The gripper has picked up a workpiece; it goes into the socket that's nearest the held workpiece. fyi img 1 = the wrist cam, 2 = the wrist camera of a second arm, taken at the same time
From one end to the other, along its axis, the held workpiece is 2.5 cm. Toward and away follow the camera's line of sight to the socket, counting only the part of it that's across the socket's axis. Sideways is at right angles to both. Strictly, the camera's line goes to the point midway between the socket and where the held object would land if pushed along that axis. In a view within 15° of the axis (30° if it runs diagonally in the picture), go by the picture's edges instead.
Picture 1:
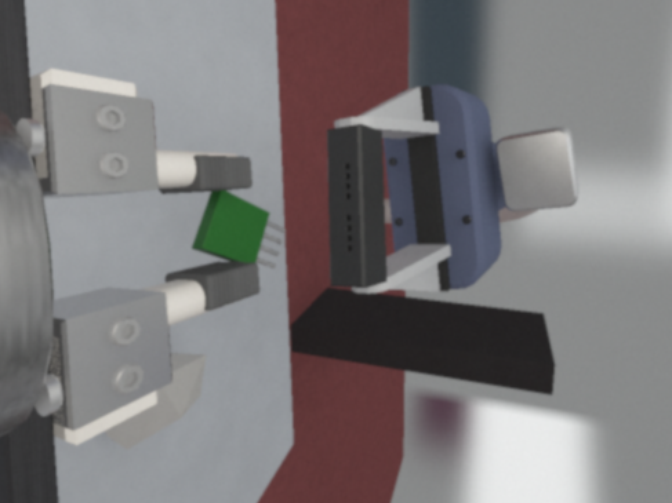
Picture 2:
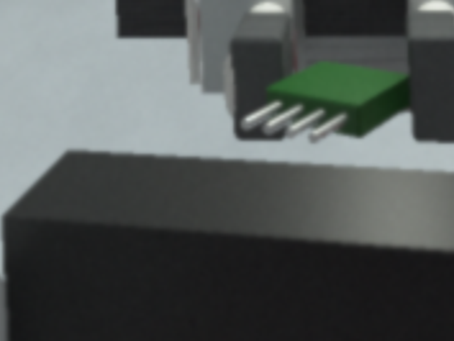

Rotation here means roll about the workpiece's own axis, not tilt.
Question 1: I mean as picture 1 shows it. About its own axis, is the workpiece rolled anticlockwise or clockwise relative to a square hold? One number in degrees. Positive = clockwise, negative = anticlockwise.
-1
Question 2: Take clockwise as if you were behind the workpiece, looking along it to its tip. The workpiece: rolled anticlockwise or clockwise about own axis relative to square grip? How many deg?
Anticlockwise, 1 deg
